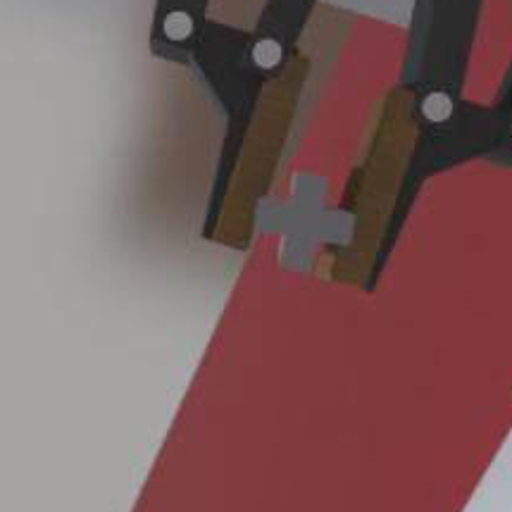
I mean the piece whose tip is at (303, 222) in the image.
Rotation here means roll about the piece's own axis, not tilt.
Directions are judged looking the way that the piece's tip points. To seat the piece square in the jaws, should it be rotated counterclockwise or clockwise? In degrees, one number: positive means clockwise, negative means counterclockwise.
-8
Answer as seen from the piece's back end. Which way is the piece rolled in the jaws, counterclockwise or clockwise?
Clockwise
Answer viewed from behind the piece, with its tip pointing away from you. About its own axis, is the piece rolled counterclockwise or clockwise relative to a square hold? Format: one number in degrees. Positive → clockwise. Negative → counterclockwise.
8
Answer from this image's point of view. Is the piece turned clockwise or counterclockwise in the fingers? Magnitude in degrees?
8° counterclockwise
